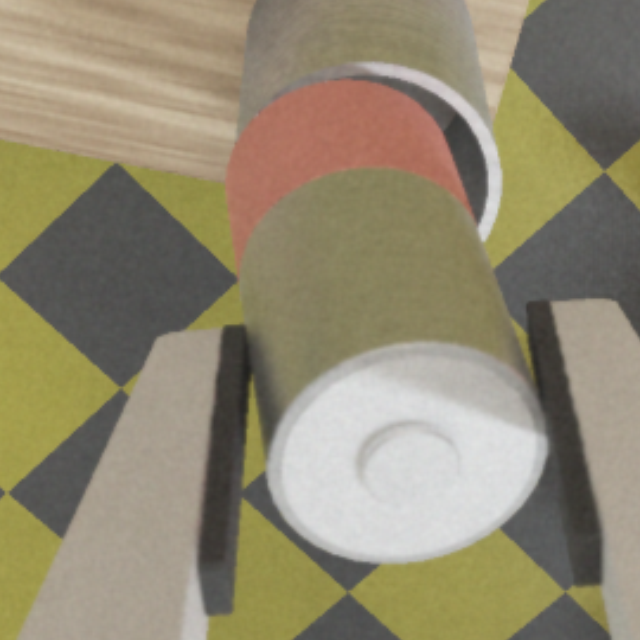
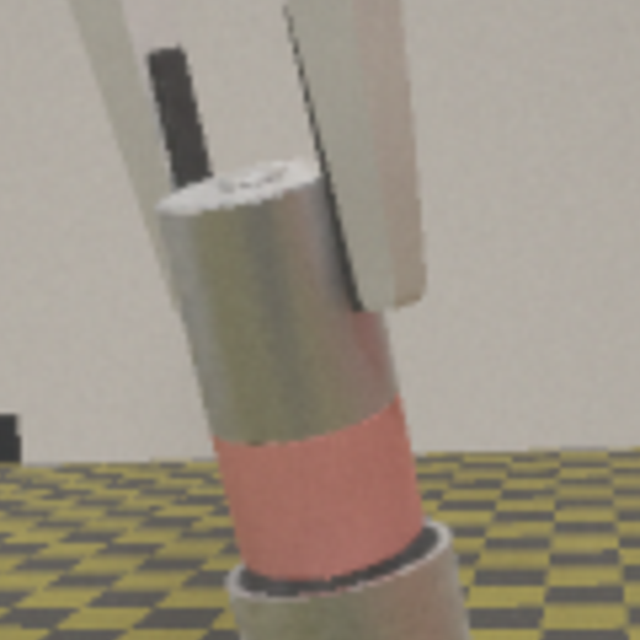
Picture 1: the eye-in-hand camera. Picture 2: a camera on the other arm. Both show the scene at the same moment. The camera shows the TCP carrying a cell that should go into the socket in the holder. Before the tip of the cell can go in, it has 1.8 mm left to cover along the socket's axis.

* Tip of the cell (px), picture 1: (339, 180)
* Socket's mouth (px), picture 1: (366, 188)
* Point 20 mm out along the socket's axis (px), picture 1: (370, 274)
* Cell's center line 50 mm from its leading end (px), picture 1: (409, 461)
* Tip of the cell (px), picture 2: (332, 536)
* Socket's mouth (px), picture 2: (337, 556)
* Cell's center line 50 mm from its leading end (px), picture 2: (253, 181)
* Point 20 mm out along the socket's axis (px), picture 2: (305, 414)
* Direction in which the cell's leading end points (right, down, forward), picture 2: [0.23, 0.91, 0.36]
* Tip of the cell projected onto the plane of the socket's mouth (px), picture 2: (335, 549)
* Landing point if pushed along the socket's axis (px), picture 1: (338, 173)

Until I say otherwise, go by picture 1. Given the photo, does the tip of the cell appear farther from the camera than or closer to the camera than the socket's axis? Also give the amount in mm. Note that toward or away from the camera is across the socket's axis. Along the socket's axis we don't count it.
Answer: Closer, 2.0 mm

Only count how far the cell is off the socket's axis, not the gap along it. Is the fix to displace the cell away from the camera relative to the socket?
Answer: Yes

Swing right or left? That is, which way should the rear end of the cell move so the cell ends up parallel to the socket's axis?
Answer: Left

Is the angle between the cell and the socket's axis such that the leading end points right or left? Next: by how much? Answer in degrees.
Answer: Left, 6.9 degrees

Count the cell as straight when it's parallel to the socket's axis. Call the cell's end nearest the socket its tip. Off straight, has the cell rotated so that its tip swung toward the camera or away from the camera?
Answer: Toward the camera

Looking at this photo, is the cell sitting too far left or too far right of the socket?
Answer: It's sitting too far left.

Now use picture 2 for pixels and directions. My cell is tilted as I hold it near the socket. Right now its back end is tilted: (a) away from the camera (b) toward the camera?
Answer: b

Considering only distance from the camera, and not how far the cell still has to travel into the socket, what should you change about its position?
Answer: Move it closer to the camera

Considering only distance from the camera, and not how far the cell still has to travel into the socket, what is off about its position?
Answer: It is too far from the camera
